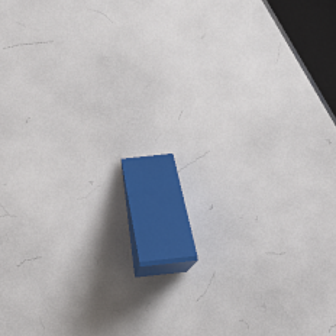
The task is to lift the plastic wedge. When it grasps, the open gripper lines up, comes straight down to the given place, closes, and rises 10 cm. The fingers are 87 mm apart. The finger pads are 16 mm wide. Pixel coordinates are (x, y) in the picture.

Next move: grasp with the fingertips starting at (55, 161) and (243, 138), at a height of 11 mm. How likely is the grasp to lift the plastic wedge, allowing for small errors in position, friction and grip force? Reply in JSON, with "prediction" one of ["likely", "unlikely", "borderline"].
{"prediction": "unlikely"}
